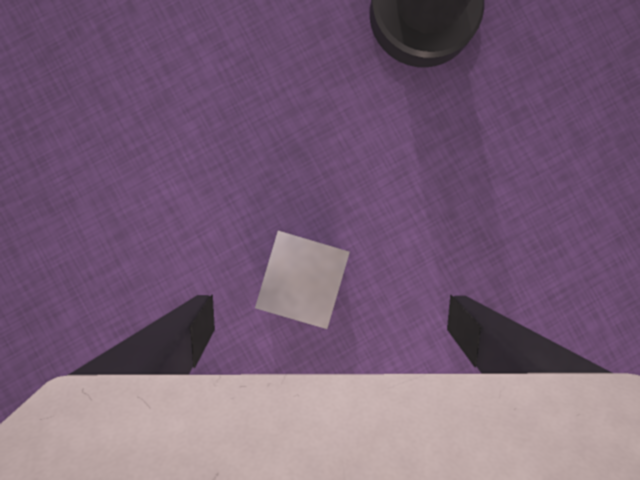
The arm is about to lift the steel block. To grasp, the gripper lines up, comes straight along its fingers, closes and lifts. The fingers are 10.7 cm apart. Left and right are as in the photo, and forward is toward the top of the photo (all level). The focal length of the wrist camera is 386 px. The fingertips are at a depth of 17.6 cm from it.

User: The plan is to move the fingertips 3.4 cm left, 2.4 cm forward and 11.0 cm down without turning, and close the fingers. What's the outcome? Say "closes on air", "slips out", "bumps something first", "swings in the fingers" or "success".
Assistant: success

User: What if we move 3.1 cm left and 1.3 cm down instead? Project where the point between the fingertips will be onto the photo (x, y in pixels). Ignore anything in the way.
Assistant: [267, 308]

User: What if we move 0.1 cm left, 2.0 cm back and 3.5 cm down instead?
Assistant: [325, 337]

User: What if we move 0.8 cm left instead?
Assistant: [314, 312]

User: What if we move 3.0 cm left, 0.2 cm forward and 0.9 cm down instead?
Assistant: [268, 305]

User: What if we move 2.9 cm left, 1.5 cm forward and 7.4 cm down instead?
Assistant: [281, 269]

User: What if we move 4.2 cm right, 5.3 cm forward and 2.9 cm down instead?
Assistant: [406, 203]

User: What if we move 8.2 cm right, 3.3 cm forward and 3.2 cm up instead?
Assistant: [550, 239]

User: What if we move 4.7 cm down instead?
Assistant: [327, 298]
